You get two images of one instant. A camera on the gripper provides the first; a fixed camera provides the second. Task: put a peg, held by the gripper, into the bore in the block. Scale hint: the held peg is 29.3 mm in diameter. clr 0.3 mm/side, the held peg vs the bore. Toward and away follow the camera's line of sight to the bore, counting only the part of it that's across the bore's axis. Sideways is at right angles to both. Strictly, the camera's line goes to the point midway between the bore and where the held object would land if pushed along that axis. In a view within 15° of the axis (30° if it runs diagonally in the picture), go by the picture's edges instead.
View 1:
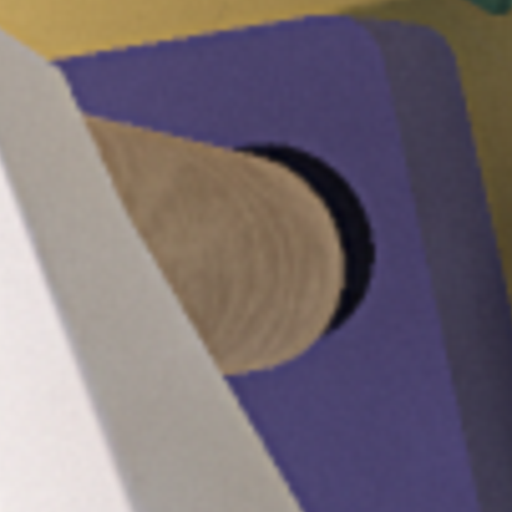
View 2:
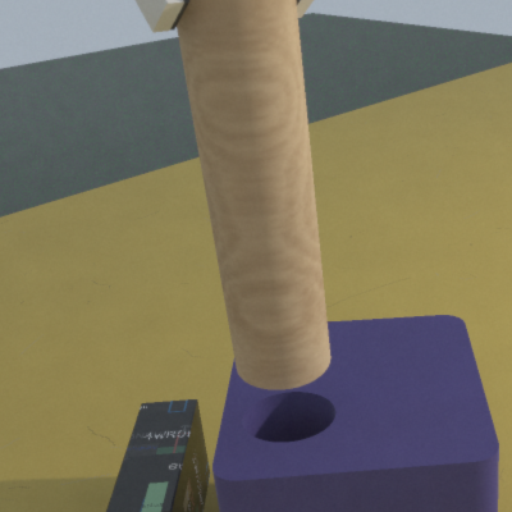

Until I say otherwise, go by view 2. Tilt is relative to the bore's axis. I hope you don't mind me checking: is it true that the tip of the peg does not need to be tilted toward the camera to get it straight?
No
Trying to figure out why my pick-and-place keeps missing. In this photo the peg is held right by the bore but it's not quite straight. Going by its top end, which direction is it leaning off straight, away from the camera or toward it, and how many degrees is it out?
Toward the camera, 7°
